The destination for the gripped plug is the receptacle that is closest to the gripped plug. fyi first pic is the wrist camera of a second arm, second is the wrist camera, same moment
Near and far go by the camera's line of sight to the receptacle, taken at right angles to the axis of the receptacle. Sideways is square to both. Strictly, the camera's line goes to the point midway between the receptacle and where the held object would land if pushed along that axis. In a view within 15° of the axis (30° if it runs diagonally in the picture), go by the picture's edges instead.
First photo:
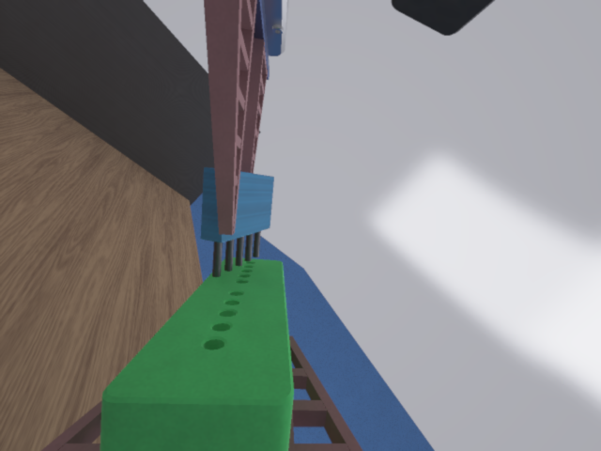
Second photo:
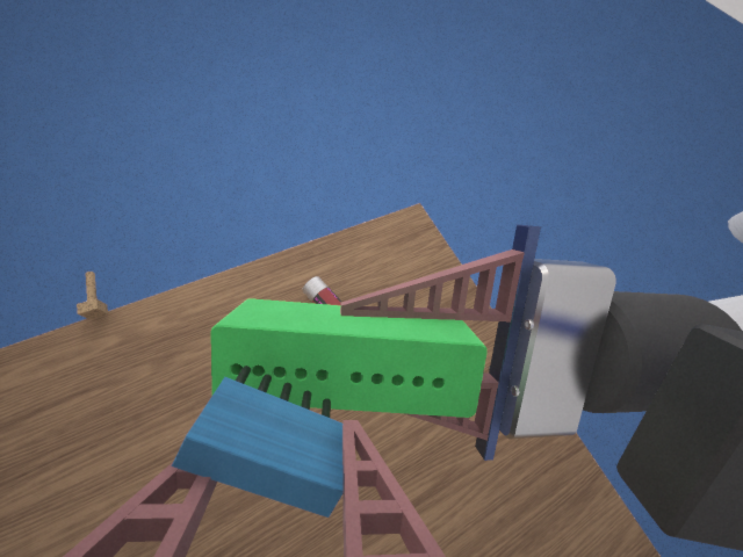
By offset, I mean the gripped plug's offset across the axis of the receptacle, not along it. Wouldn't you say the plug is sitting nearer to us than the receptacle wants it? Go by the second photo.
No

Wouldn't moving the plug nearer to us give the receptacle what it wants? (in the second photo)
Yes

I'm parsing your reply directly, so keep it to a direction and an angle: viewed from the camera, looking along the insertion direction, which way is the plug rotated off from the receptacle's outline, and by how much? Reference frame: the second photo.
clockwise 23°

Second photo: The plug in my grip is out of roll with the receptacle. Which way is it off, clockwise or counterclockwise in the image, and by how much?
Clockwise, by 23°.

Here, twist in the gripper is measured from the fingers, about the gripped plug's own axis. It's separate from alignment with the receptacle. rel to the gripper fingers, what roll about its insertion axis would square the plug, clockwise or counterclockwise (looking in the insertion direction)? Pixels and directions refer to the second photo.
counterclockwise

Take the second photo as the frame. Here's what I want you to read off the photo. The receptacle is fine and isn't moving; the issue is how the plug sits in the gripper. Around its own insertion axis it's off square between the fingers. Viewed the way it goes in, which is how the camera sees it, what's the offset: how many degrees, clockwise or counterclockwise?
23 degrees clockwise

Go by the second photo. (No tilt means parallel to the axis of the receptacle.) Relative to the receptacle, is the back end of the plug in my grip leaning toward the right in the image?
Yes

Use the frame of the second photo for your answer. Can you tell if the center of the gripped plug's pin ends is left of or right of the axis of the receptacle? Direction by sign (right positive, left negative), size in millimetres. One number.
4.9
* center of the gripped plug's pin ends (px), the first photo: (238, 265)
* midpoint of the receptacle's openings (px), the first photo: (246, 270)
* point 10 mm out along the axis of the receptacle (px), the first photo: (248, 249)
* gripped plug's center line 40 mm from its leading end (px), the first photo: (244, 174)
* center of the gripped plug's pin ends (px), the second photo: (287, 386)
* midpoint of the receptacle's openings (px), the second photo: (279, 372)
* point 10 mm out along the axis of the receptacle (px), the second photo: (271, 387)
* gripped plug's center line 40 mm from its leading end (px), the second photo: (262, 477)
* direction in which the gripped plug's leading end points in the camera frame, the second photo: [-0.10, -0.22, 0.97]
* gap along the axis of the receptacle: 3.4 mm
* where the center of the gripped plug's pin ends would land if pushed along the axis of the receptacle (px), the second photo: (289, 381)
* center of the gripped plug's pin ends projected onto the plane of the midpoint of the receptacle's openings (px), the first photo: (238, 272)

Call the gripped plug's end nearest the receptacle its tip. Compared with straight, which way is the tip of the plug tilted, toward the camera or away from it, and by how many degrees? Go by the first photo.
Away from the camera, 4°

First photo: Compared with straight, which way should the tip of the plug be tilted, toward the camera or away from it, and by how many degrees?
Toward the camera, 4°
